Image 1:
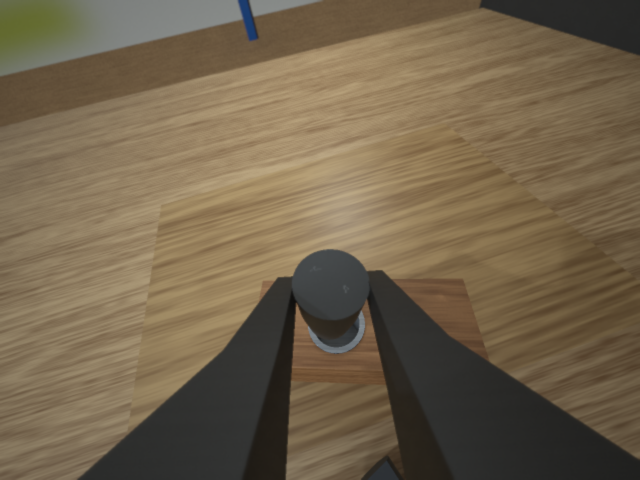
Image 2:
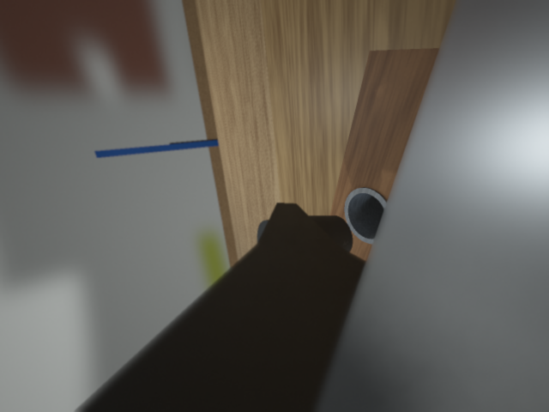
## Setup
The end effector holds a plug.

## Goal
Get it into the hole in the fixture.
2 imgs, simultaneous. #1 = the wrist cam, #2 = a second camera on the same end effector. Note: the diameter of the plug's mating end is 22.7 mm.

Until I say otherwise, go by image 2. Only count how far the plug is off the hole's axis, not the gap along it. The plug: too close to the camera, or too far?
Too close
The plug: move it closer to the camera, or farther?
Farther
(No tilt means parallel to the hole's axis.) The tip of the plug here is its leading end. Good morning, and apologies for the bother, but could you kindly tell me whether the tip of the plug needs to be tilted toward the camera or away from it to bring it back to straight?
Toward
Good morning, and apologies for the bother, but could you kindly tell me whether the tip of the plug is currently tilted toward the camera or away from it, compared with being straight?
Away
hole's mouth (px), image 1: [336, 322]
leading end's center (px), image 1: [329, 316]
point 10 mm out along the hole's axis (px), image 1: [334, 315]
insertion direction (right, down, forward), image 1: [0.12, 0.58, 0.80]
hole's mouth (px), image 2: [365, 216]
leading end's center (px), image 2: [336, 235]
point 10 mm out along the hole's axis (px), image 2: [350, 221]
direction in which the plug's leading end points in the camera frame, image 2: [0.89, -0.12, 0.45]
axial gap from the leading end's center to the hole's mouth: 2.20 cm
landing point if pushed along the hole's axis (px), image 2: [371, 223]
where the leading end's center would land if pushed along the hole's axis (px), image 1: [333, 331]
